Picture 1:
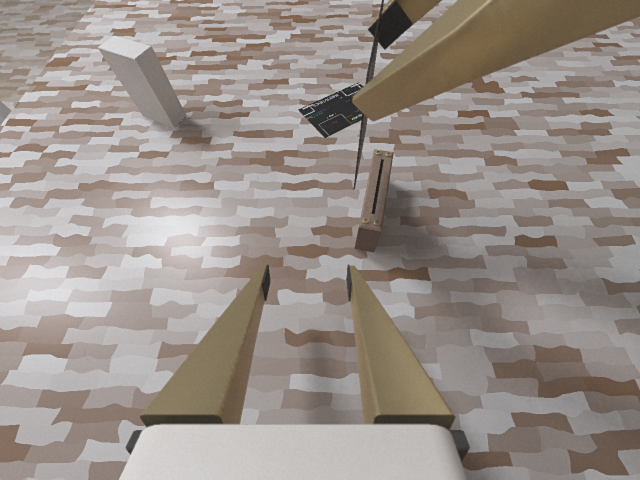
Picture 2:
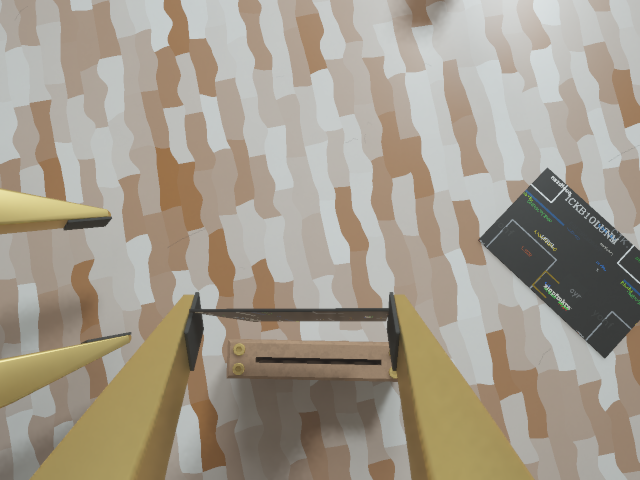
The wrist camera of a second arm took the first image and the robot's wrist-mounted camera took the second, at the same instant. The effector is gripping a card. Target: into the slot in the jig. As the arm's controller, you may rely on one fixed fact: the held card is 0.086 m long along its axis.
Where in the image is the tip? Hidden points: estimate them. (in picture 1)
[360, 157]
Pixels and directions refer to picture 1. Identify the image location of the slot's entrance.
[378, 185]
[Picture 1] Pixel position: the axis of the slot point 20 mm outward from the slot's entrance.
[382, 167]
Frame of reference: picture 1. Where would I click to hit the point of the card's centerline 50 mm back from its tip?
[367, 99]
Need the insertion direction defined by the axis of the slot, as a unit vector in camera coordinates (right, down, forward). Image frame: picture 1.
[0.02, 0.47, 0.88]
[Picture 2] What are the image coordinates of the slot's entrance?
[318, 361]
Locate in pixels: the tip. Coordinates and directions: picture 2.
[318, 320]
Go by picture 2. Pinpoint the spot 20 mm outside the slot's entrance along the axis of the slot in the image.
[318, 363]
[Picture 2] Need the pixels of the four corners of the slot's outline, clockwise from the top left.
[255, 356], [381, 359], [381, 365], [255, 362]
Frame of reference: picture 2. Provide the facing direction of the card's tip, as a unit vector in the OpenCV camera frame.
[0.10, 0.16, 0.98]
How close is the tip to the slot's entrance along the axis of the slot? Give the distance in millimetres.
26.5 mm
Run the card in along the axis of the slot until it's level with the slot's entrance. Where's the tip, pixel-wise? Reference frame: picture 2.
[319, 321]
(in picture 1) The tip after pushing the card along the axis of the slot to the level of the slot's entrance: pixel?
[356, 181]
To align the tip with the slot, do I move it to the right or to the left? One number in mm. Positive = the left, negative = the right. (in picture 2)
0.2
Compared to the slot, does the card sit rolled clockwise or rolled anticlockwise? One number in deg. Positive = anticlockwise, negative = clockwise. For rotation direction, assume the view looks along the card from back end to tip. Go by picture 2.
1
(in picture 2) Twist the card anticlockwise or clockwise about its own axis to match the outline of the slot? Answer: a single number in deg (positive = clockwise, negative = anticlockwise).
1
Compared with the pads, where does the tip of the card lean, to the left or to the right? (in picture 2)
Right
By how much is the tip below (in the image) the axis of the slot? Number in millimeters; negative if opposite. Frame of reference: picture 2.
-17.2
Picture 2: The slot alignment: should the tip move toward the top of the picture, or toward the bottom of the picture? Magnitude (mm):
Down, 17.2 mm
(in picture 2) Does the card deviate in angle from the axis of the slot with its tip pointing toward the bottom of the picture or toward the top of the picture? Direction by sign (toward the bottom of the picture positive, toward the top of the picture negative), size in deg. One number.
0
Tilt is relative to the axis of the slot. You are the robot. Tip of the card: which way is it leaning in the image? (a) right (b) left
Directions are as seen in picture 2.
a
